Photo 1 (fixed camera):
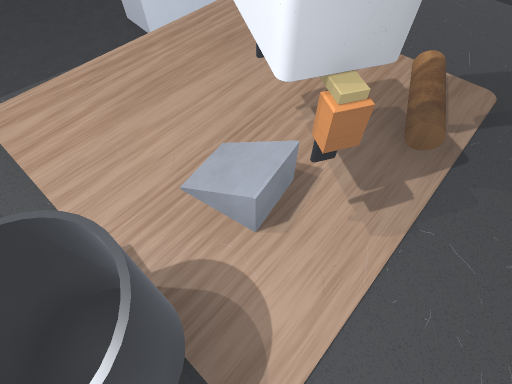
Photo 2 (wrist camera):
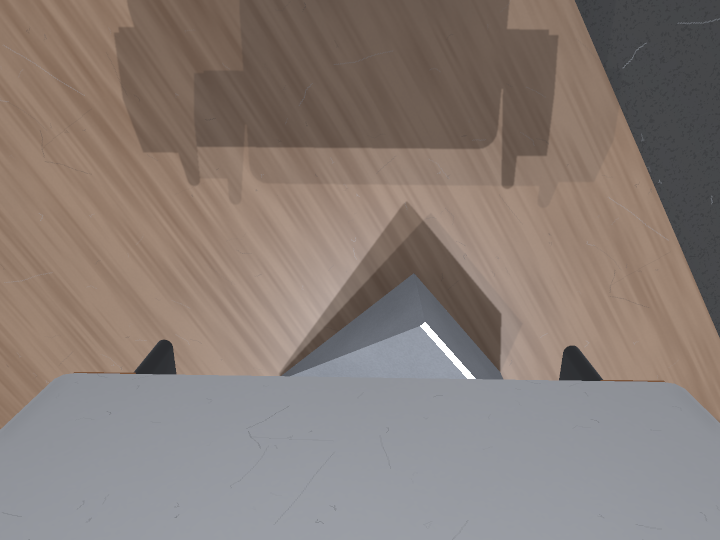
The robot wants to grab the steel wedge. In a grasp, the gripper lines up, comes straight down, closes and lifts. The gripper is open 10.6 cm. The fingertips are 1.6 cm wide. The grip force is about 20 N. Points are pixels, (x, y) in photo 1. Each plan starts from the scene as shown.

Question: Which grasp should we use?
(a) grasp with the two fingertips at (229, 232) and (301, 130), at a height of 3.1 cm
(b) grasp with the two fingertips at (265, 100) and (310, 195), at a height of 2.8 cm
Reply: (a)
